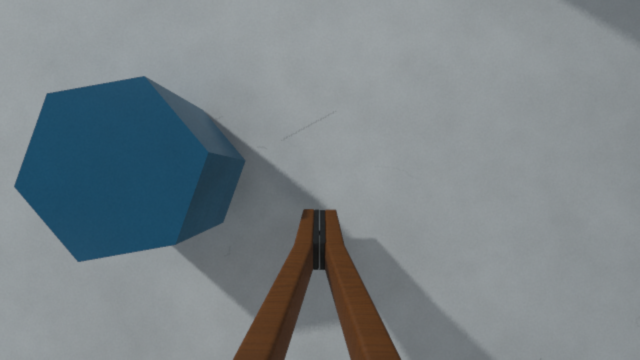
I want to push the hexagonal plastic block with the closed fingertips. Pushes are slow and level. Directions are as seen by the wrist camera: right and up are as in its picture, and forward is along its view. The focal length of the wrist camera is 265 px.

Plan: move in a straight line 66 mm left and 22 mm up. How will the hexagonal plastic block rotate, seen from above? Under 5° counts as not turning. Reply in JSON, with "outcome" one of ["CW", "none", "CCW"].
{"outcome": "none"}

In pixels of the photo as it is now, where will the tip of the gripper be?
[172, 174]

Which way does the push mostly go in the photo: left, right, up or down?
left

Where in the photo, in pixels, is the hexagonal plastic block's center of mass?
[152, 171]

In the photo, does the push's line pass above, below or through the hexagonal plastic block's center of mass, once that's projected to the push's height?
Through it

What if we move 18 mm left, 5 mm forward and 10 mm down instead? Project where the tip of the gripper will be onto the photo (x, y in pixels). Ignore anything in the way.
[280, 242]
